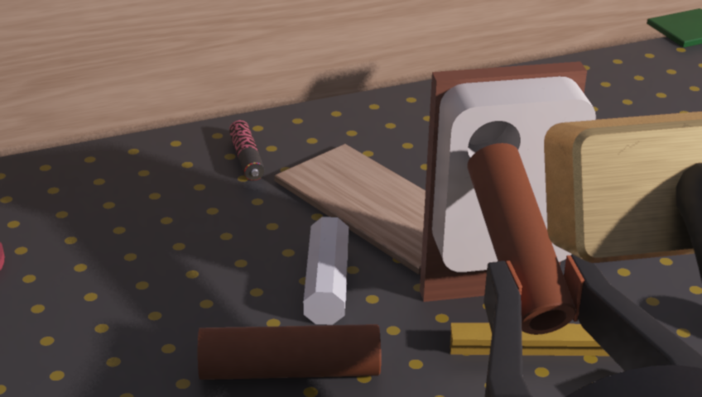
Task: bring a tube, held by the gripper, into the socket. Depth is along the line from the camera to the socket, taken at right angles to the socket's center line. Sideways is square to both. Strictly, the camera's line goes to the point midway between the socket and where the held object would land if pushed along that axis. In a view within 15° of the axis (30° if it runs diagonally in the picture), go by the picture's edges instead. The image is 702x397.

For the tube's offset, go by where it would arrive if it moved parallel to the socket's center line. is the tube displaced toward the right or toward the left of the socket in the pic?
toward the left
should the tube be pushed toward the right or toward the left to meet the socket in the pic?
toward the right
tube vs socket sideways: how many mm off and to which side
3.2 mm, left
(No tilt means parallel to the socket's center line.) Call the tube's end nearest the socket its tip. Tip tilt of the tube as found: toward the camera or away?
As found, the tip is tilted 19° toward the camera.
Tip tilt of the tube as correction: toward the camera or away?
As correction, the tip should be tilted 19° away from the camera.
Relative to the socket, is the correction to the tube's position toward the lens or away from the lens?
Toward the lens
